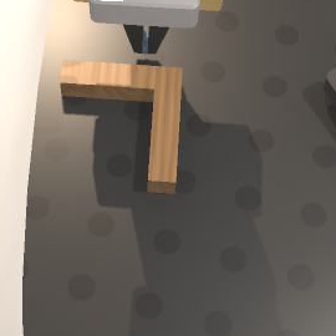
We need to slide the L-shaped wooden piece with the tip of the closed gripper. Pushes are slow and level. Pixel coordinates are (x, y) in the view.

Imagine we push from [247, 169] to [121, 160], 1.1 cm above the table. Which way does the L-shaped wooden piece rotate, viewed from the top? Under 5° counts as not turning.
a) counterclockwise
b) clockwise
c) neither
b
